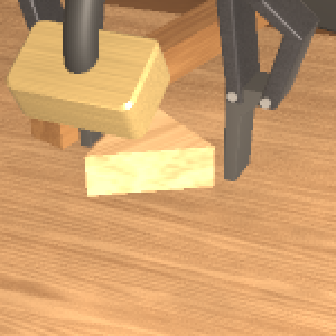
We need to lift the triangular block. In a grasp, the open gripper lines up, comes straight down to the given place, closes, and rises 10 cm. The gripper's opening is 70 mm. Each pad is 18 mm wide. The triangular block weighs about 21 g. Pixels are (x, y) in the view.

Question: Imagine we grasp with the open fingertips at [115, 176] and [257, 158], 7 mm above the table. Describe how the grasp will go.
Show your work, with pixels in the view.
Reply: Way in: a finger hits the triangular block at [111, 140].
Answer: A finger hits the triangular block on the way in.
